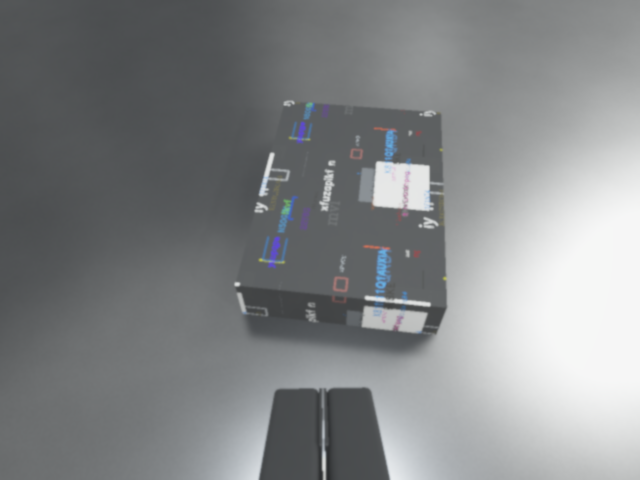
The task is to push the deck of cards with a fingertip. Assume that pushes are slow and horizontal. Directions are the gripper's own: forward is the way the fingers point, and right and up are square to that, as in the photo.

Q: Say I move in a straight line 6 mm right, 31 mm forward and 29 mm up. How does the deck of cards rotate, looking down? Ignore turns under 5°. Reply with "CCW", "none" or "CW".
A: none
